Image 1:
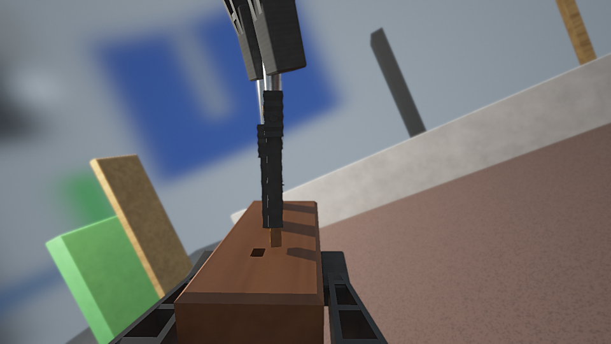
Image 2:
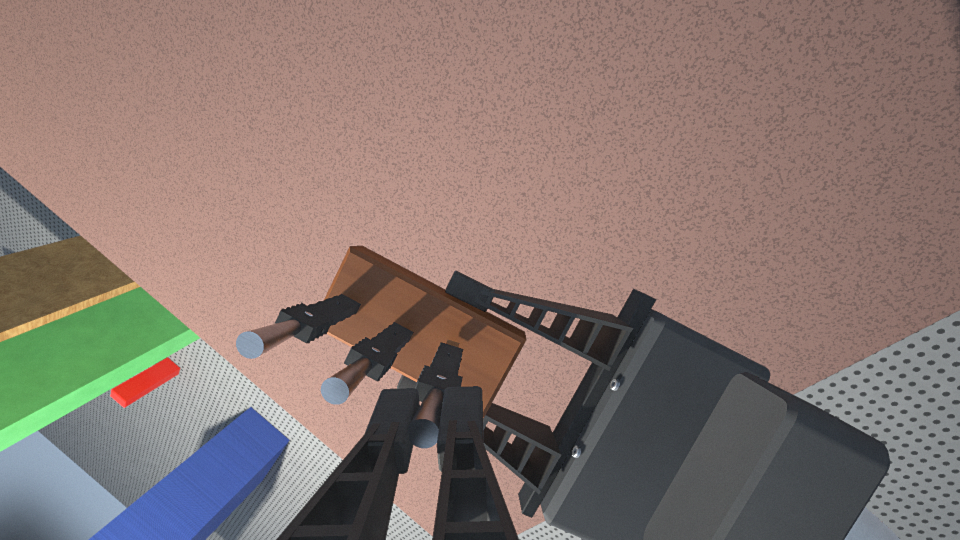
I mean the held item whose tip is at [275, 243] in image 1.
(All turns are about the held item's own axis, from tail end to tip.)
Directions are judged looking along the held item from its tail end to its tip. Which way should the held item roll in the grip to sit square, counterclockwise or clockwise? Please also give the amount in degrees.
Counterclockwise, 19 degrees
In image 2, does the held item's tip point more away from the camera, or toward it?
Away
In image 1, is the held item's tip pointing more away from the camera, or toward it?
Away
